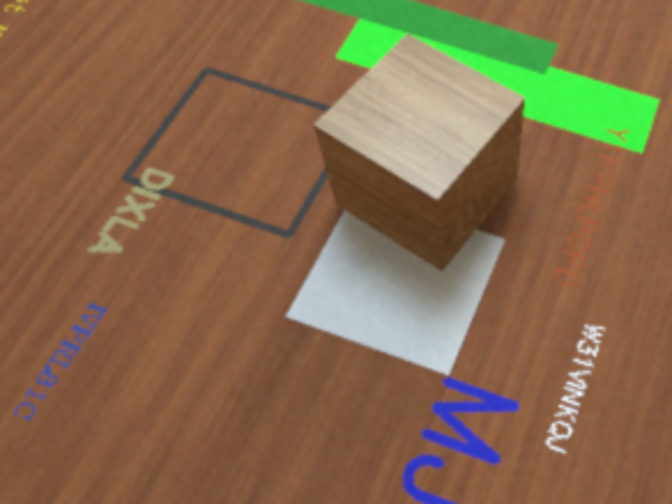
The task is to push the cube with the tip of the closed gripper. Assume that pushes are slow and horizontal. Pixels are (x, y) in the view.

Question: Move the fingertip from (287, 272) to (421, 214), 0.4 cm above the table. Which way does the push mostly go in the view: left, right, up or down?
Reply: right

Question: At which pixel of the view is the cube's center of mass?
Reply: (425, 154)

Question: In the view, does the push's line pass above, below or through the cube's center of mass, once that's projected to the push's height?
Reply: Below it

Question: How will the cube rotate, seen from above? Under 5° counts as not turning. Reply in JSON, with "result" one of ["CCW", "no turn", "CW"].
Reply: {"result": "CCW"}
